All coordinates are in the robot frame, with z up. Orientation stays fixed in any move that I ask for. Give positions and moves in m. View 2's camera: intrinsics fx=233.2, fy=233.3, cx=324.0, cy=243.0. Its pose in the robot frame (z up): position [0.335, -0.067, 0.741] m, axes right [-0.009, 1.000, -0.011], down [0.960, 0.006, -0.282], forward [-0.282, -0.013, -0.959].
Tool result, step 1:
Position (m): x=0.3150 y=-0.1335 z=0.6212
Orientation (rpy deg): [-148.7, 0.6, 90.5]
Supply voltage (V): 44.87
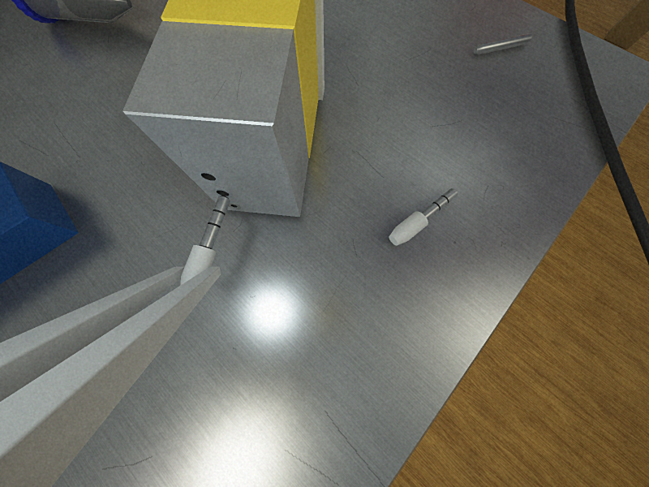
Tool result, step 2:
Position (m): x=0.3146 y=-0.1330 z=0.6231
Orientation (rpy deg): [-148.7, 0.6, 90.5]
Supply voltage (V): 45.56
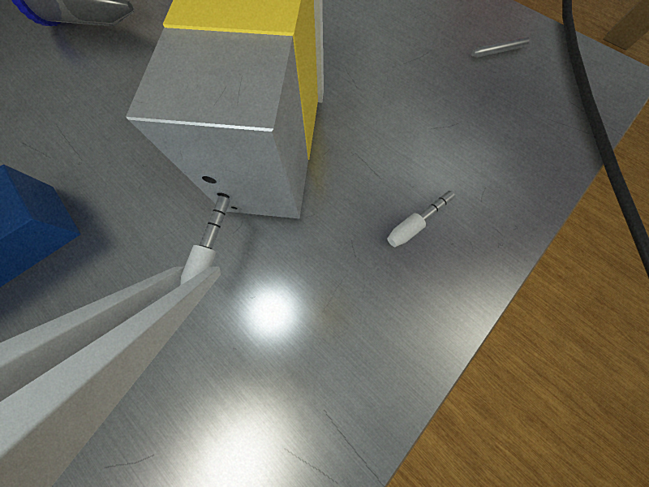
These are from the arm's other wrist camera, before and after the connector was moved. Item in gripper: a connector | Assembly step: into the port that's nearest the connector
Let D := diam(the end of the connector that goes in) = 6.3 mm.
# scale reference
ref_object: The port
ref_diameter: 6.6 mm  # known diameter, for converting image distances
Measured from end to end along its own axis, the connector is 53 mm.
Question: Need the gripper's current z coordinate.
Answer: 0.6231 m

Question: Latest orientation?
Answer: [-148.7, 0.6, 90.5]

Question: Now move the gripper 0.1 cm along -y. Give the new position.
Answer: x=0.3146 y=-0.1340 z=0.6231
